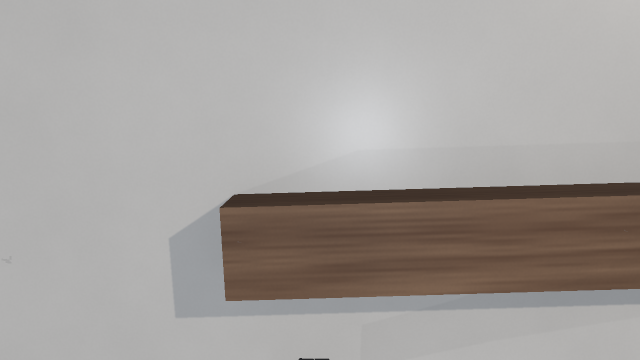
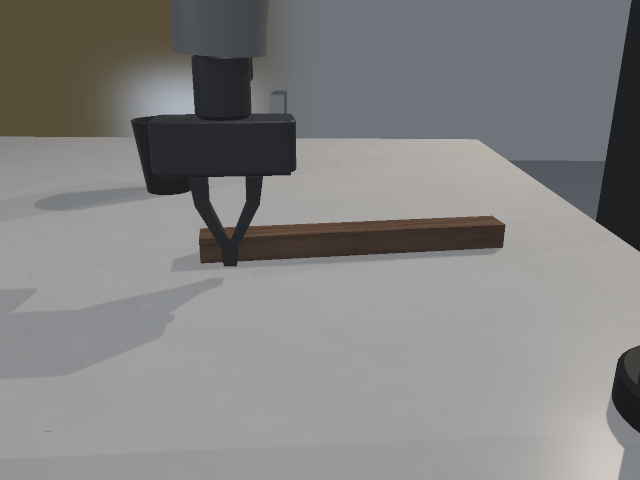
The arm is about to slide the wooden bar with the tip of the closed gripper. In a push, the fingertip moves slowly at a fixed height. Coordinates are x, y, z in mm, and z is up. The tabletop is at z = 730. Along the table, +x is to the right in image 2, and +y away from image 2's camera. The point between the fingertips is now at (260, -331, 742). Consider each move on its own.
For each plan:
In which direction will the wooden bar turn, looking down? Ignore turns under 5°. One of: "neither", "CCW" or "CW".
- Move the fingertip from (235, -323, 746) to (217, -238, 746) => CW
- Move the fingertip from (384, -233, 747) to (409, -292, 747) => CW
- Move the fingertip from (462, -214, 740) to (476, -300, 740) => CW
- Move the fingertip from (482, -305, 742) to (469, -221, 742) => CCW
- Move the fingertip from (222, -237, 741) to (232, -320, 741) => CCW
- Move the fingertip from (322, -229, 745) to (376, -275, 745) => neither
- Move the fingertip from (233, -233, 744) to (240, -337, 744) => CCW
